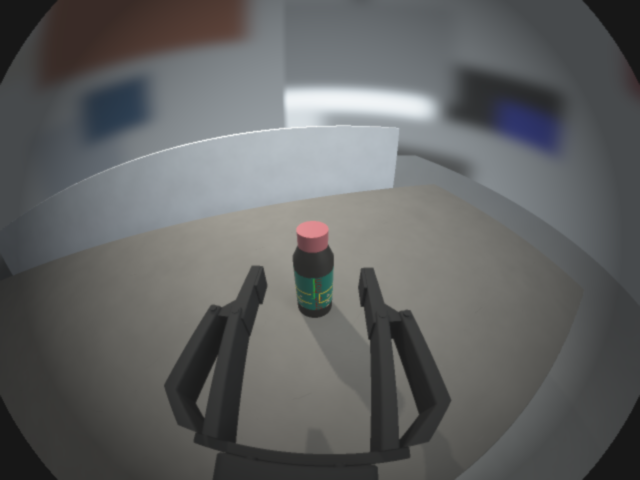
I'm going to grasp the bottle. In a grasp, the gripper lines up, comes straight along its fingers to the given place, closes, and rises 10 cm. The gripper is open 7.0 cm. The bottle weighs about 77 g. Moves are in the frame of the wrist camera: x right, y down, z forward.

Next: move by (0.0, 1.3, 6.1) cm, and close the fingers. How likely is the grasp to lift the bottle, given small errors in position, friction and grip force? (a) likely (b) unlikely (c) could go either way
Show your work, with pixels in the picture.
Open fingertips: (280, 279) and (348, 280)
Their height above the table: 4.3 cm
Way in: clear.
The fingers overlap it by 1.7 cm from their tips.
Width at the pads: 3.8 cm
Once gripped, the pads press on it about 10° from head-on.
Weight: about 77 g
Center of mass: (313, 276)
The pads can hold that.
Answer: a
